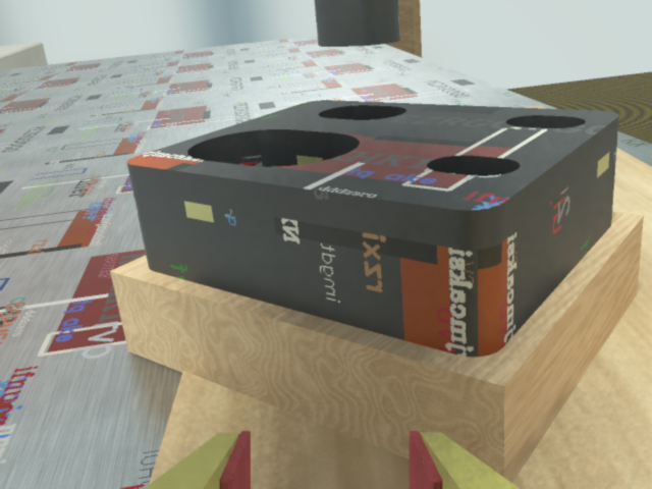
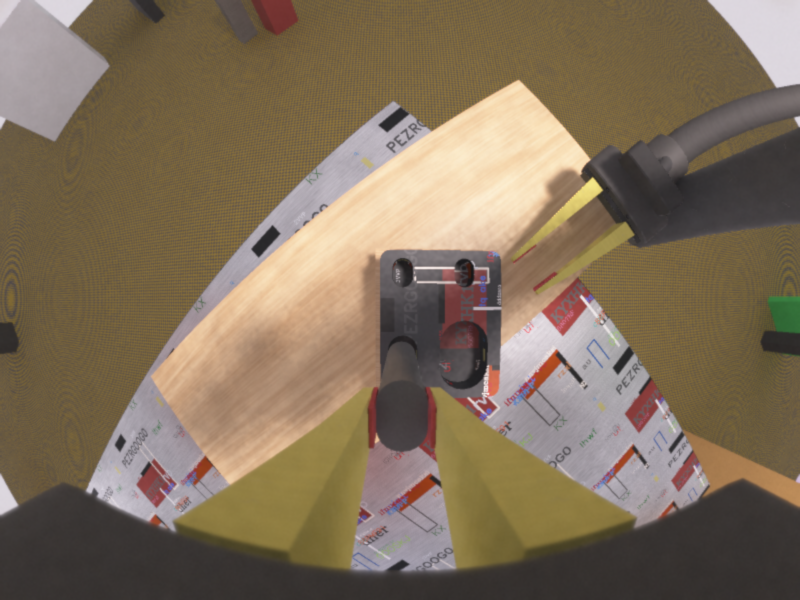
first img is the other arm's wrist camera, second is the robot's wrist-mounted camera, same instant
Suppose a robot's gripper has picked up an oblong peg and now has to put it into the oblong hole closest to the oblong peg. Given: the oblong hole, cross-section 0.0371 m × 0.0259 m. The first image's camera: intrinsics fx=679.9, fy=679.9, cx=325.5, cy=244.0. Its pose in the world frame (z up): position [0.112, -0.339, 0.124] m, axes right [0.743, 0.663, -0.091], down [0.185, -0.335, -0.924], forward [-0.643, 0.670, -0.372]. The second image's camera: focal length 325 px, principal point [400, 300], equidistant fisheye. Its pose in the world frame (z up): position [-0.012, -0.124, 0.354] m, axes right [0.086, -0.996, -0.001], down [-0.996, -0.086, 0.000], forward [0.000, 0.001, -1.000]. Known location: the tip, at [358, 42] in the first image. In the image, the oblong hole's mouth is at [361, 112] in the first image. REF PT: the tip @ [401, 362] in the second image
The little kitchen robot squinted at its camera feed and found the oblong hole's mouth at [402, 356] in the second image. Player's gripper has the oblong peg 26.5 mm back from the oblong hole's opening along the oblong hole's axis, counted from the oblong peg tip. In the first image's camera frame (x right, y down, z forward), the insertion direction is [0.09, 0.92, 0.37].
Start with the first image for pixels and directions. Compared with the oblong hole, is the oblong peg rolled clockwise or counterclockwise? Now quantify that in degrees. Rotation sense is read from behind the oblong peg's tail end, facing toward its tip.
0 degrees
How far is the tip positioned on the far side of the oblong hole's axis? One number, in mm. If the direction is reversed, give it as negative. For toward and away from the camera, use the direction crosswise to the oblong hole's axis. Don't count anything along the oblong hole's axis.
1.1
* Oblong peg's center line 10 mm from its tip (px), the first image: [356, 15]
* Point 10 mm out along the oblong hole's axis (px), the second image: [402, 358]
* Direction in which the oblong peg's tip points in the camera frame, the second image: [0.00, 0.00, 1.00]
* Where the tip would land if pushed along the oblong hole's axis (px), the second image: [401, 356]
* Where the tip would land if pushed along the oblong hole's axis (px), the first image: [363, 111]
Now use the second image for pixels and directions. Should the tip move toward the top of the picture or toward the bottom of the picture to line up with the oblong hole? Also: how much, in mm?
Up, 0.1 mm
